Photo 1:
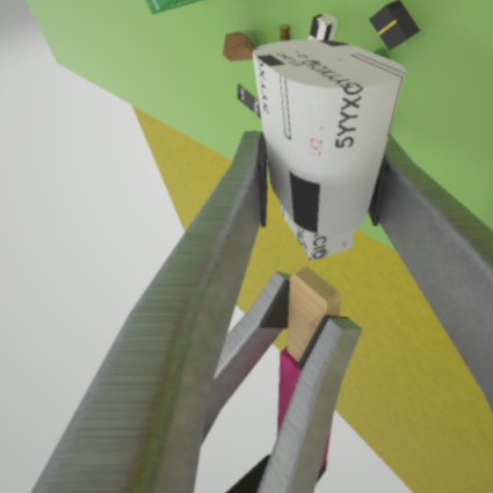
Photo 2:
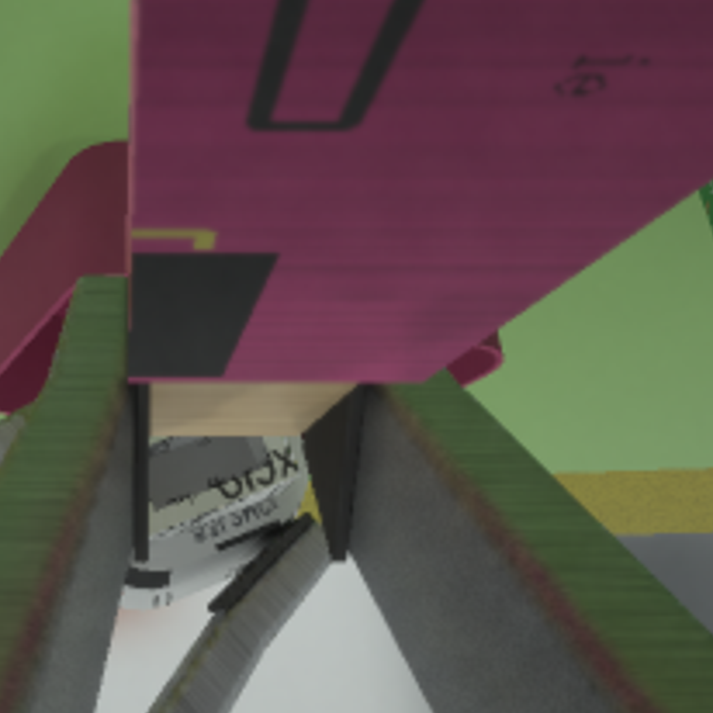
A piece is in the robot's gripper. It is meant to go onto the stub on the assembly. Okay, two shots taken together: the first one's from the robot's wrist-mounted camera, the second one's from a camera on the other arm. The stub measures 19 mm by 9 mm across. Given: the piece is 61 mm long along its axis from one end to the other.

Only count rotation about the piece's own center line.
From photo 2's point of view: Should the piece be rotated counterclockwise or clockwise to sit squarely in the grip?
Counterclockwise
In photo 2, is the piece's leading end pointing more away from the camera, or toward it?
Toward
